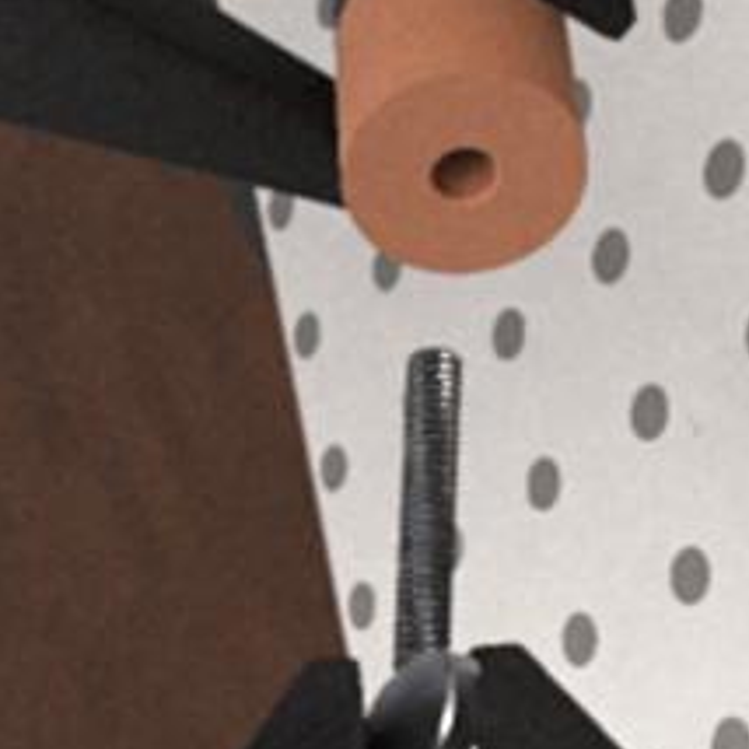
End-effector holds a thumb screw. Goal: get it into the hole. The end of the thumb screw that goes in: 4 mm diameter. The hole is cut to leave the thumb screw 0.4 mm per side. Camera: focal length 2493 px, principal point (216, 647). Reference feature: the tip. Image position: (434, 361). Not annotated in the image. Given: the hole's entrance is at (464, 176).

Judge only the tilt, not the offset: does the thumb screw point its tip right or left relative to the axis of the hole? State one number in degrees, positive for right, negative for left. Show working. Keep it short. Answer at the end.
Tip at (434, 361)
20 mm back along its center line: (423, 615)
If it were straight, that would be at (451, 561)
The difference has a component of 33.9 px left
At about 15.32 px/mm, that's 33.9 / 15.32 = 2.2 mm
Its rear end leans asin(2.2 / 20) = 6° that way, so its tip points right
So: 6
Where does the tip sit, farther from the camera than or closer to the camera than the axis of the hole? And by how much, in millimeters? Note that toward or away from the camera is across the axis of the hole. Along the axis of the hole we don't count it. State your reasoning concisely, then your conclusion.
Tip at (434, 361), hole at (464, 176)
Gap along the axis ≈ 19.0 mm
Pushed straight in, it lands at (421, 197)
Its miss has a component of 15.9 px farther from the camera
Scale that way ≈ 10.9 px/mm
Offset = 15.9 / 10.9 = 1.5 mm
So: Farther, 1.5 mm
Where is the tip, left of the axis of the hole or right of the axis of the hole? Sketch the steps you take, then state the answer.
Tip at (434, 361), hole at (464, 176)
Gap along the axis ≈ 19.0 mm
Pushed straight in, it lands at (421, 197)
Its miss has a component of 45.4 px left
Scale that way ≈ 13.41 px/mm
Offset = 45.4 / 13.41 = 3.4 mm
So: Left
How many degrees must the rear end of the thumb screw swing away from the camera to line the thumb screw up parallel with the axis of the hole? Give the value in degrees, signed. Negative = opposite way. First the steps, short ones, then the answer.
Tip at (434, 361)
20 mm back along its center line: (423, 615)
If it were straight, that would be at (451, 561)
The difference has a component of 61.9 px farther from the camera
At about 10.72 px/mm, that's 61.9 / 10.72 = 5.8 mm
Its rear end leans asin(5.8 / 20) = 17° that way, so its tip points closer to the camera
So: -17
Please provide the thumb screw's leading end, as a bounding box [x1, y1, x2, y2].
[407, 346, 462, 375]
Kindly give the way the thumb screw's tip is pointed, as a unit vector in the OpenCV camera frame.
[0.07, -0.90, 0.43]
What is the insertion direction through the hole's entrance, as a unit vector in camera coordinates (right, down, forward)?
[0.01, -0.73, 0.69]
